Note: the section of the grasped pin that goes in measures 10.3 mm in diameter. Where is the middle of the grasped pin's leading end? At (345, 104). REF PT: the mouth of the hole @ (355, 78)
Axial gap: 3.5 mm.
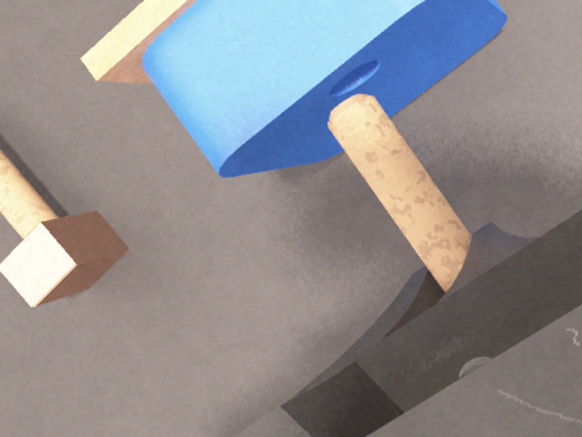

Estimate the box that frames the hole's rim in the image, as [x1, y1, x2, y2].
[331, 61, 379, 95]
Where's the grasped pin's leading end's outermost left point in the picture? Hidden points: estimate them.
(330, 114)
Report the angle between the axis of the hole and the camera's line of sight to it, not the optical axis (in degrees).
75°
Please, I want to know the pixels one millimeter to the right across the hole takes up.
5.2
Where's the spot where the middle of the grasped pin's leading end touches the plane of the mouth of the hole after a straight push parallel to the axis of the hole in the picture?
(334, 88)
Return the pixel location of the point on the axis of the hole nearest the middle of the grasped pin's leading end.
(366, 93)
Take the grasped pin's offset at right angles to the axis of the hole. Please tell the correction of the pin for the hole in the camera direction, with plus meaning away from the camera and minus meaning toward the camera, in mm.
+2.2 mm
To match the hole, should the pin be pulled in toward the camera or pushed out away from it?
Pushed out
